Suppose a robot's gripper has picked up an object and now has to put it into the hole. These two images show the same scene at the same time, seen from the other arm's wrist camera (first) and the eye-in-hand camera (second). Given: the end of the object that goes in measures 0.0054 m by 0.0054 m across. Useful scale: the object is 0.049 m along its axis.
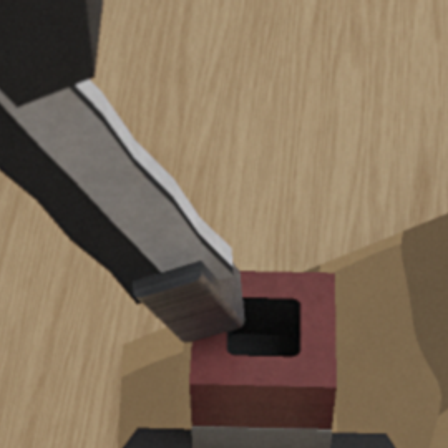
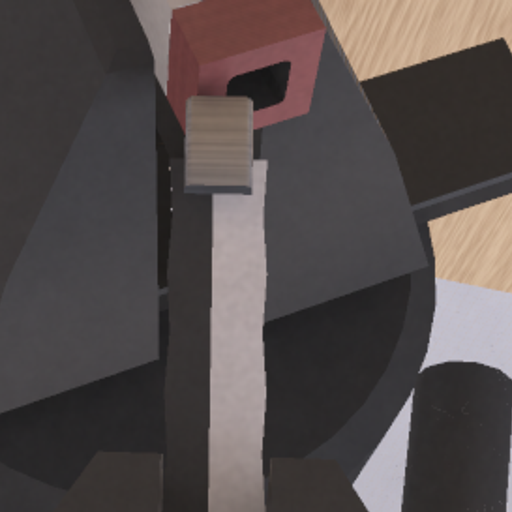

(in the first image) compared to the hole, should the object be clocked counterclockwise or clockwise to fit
clockwise

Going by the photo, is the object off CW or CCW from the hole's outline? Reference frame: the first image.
It's off 5° CCW.

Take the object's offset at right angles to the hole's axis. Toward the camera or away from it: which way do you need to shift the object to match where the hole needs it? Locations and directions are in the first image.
Toward

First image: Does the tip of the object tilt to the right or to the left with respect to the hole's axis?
Right

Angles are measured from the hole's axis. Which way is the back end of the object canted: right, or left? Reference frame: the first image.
It's canted left.

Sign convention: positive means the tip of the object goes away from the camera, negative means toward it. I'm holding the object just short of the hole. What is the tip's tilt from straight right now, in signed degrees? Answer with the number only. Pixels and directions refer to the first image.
9
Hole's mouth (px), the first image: (264, 326)
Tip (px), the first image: (211, 306)
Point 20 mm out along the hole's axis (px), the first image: (268, 139)
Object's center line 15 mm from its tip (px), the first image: (118, 206)
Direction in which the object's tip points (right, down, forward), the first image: [0.39, 0.39, 0.84]
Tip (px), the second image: (219, 111)
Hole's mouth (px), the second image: (257, 90)
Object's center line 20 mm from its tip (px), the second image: (215, 341)
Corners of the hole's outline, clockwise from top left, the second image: (228, 77), (292, 58), (284, 102), (222, 121)
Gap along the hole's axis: 1.4 mm
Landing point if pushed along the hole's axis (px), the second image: (212, 98)
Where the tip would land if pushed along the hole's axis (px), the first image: (211, 317)

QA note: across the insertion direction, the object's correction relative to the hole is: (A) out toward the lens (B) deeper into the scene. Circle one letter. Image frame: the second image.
B

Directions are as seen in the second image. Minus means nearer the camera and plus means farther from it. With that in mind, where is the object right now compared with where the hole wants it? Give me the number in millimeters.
-2.2 mm
